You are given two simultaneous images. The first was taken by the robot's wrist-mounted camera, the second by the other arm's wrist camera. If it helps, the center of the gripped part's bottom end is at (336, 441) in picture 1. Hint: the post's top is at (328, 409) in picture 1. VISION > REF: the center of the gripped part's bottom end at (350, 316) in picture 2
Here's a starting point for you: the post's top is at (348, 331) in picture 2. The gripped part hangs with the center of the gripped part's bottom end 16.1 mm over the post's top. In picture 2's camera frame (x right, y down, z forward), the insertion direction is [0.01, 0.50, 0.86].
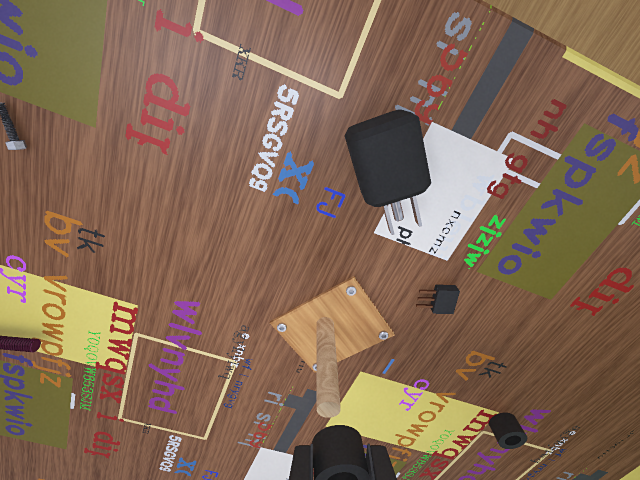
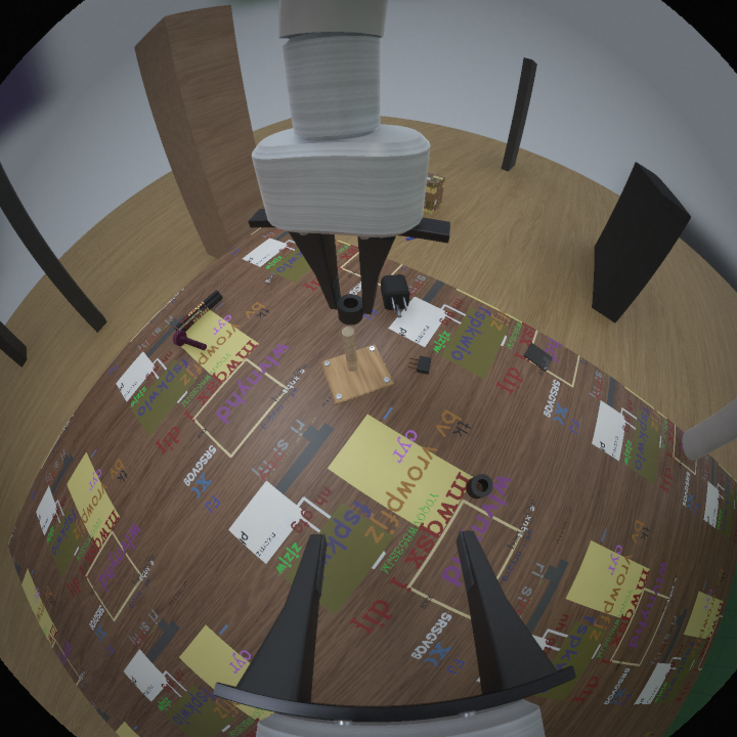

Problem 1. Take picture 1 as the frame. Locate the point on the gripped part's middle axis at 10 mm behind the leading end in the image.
(340, 468)

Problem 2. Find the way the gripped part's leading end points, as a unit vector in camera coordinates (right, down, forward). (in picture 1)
[-0.07, -0.41, 0.91]

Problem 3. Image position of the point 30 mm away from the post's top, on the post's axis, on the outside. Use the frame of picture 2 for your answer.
(344, 306)

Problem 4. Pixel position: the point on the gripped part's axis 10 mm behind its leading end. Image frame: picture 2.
(350, 307)

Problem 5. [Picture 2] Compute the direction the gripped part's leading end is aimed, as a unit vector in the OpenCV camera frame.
[-0.06, 0.52, 0.85]

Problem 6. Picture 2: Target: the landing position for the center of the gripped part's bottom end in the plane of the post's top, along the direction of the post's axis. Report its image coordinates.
(351, 328)

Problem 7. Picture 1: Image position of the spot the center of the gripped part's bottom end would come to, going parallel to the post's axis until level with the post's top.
(334, 404)

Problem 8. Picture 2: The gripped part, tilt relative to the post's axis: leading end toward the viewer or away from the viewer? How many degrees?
1 deg toward

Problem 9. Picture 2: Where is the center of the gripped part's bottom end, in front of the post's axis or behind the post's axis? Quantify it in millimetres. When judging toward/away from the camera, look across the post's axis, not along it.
2.3 mm behind

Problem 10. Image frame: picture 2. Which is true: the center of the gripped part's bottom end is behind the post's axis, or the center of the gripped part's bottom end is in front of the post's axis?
Behind

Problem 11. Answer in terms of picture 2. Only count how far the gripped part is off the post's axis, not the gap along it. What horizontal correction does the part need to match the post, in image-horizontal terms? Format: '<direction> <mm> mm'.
left 3.5 mm

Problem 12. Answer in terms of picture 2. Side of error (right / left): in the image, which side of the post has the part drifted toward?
Right

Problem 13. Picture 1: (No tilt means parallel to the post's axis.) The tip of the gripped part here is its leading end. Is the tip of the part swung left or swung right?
It's swung left.

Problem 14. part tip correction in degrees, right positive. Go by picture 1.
4
